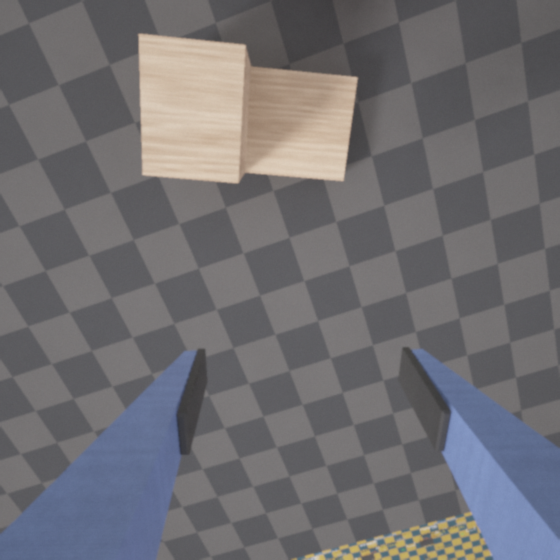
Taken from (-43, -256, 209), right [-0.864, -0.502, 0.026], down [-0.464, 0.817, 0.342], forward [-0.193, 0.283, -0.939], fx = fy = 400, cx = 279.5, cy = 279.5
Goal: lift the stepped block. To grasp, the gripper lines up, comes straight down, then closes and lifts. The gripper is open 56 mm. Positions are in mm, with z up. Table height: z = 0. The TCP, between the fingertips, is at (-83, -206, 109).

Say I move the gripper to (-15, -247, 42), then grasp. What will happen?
It's held firmly, and lifts cleanly.

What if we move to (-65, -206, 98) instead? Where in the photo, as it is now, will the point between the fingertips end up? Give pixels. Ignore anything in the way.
(251, 320)

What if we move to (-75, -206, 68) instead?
(277, 297)

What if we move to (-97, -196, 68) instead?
(311, 342)
